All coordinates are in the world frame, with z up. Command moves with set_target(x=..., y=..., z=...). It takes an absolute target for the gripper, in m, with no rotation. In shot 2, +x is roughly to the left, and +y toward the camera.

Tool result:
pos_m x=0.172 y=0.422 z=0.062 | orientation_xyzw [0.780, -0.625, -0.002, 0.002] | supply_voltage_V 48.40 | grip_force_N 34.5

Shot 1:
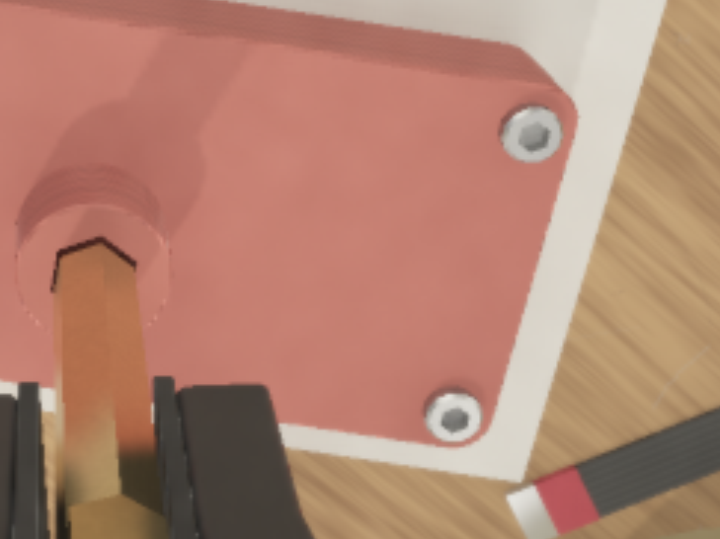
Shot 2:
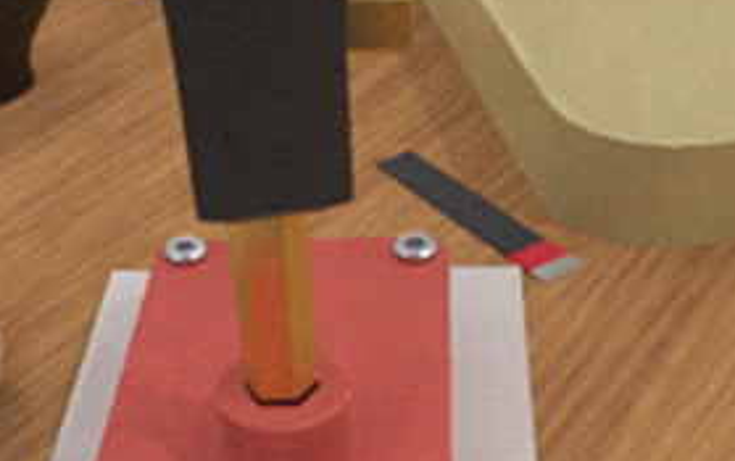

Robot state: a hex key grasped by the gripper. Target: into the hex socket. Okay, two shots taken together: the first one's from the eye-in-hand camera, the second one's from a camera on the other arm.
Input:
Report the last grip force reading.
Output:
34.5 N

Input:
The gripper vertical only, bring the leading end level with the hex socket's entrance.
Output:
set_target(x=0.172, y=0.422, z=0.062)

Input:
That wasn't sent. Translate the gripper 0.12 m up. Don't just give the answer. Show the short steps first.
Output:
Now at x=0.172 y=0.422 z=0.062
Move by x=0.000 y=0.000 z=0.120
x: 0.172 + 0.000 = 0.172
y: 0.422 + 0.000 = 0.422
z: 0.062 + 0.120 = 0.182
=> set_target(x=0.172, y=0.422, z=0.182)
